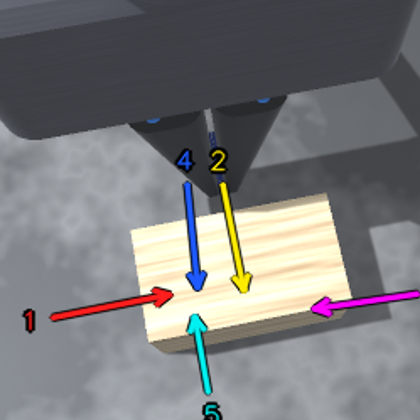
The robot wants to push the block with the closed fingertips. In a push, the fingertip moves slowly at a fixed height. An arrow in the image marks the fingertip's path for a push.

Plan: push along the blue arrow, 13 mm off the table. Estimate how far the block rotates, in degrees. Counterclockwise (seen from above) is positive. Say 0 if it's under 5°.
29

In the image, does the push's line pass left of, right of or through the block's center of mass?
Left of it

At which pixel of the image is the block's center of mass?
(241, 276)

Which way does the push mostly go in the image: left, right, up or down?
down
